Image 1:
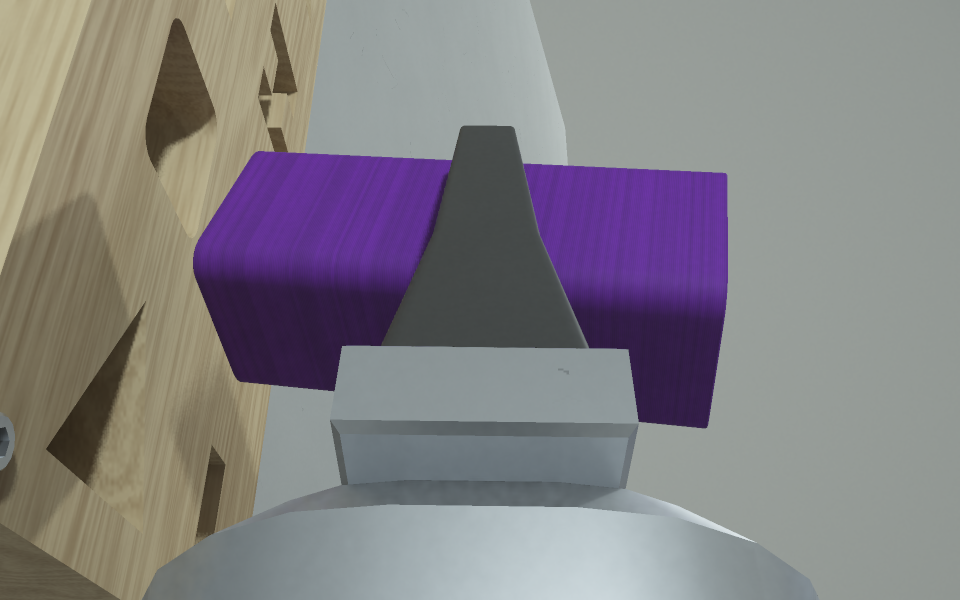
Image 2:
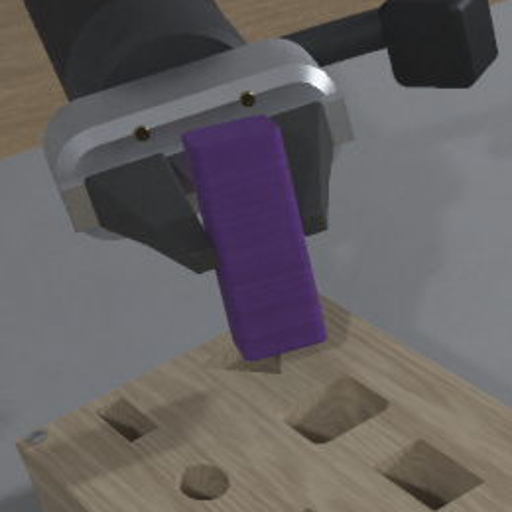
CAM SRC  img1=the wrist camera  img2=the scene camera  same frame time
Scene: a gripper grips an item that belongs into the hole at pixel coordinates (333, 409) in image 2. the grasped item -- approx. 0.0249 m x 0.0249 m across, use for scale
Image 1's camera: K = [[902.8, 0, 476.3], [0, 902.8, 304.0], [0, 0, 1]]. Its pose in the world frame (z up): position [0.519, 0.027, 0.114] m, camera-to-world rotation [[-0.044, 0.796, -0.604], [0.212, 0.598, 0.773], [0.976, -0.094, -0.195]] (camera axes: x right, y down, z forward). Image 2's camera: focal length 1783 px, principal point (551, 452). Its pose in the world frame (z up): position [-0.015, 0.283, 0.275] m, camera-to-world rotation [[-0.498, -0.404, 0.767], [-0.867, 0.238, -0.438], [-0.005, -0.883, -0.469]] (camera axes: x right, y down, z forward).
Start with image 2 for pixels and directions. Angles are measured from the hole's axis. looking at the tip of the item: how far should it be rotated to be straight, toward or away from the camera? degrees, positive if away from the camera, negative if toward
+11°
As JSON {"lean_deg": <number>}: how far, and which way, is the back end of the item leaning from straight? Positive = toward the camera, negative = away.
{"lean_deg": -11}
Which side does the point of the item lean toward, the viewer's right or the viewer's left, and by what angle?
The viewer's left, 3°
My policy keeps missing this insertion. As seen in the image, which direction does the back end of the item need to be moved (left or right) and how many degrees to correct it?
Left, 3 degrees
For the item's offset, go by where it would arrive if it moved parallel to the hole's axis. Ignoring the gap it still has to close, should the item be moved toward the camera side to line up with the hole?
Yes
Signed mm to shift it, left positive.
-9 mm
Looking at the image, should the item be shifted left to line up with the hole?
No
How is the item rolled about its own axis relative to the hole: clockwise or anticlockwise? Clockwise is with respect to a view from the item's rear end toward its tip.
Clockwise
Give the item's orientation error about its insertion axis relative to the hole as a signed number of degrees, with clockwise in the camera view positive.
16°
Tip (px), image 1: (250, 266)
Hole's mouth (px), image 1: (185, 131)
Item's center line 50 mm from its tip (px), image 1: (610, 293)
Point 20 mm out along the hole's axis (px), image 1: (314, 132)
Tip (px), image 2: (280, 340)
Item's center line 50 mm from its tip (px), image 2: (240, 176)
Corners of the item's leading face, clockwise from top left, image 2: (231, 339), (311, 317), (330, 340), (247, 363)
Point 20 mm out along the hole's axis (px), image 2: (315, 352)
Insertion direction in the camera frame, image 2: [0.18, 0.80, 0.57]
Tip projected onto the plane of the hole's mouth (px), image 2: (292, 378)
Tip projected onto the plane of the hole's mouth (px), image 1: (151, 265)
